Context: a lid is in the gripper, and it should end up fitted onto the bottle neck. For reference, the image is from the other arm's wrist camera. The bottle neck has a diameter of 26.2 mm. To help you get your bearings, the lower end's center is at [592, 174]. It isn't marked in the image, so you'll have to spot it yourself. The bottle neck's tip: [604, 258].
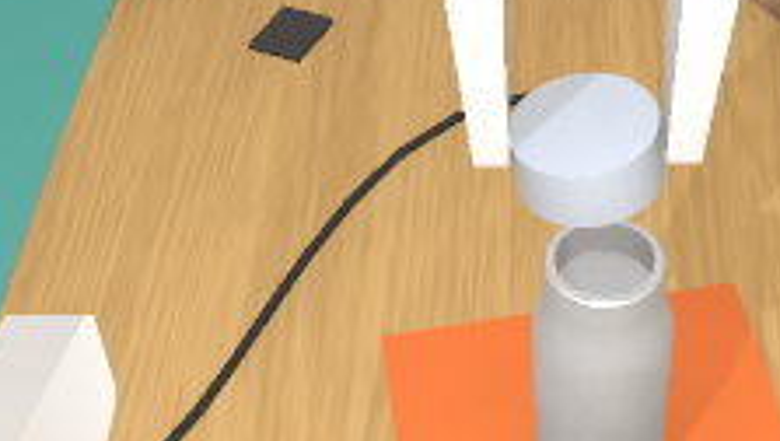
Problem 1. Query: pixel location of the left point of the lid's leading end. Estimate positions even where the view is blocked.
[518, 179]
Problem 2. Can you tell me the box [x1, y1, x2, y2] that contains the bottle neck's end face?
[545, 216, 663, 303]
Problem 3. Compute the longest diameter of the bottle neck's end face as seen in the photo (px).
118
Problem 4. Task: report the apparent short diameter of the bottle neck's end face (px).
87
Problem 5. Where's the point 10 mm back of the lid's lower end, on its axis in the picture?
[585, 138]
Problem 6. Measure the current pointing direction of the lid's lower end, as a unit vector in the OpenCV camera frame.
[0.13, 0.65, 0.75]
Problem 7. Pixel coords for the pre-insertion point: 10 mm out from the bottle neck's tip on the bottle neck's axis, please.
[605, 226]
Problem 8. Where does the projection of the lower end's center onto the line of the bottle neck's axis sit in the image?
[607, 175]
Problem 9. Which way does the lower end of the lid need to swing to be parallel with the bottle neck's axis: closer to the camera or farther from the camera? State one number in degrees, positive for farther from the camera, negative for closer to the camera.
-0.7
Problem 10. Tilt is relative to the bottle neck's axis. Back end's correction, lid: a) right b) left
a
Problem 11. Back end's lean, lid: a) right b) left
b
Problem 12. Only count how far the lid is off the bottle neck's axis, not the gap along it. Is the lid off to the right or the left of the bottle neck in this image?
The left
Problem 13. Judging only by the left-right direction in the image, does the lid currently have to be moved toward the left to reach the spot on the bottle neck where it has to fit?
No
